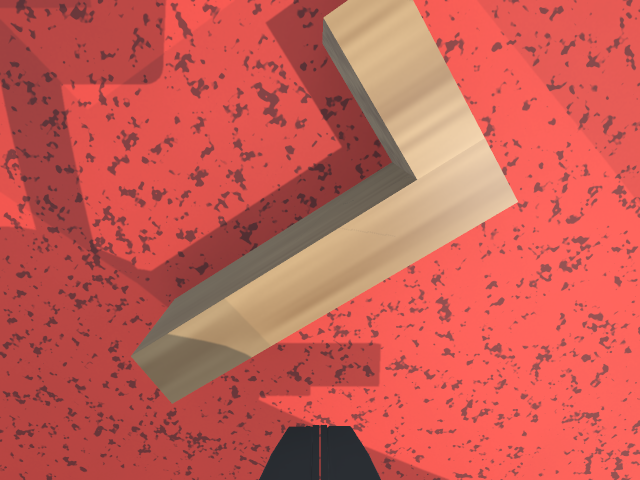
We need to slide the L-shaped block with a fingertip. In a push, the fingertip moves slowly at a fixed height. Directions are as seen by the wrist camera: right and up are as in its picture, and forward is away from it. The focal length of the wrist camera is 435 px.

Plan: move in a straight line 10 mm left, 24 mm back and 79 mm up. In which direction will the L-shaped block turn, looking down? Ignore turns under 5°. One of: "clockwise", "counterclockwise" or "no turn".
clockwise

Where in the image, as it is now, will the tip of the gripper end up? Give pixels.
(275, 151)

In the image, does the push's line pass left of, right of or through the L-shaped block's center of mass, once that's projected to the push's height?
Left of it

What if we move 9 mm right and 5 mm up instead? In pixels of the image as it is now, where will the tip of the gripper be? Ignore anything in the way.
(349, 424)
